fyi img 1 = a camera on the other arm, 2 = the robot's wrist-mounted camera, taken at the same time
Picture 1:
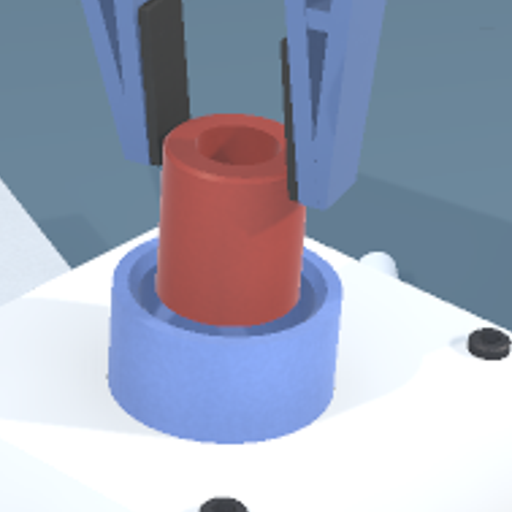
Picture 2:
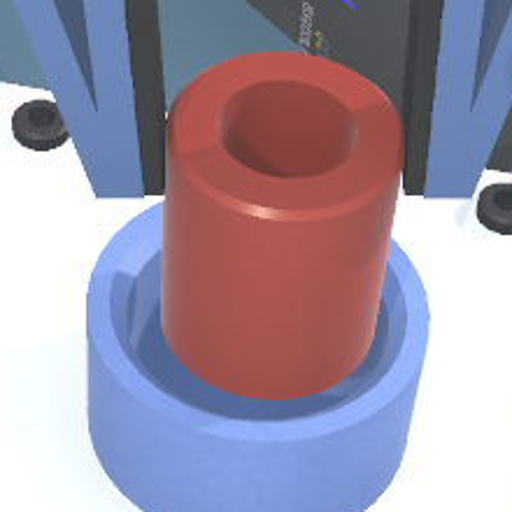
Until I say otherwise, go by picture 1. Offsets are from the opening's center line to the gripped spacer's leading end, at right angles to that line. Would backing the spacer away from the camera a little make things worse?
No
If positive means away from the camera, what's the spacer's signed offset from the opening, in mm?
-1 mm
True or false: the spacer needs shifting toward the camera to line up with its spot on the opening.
False
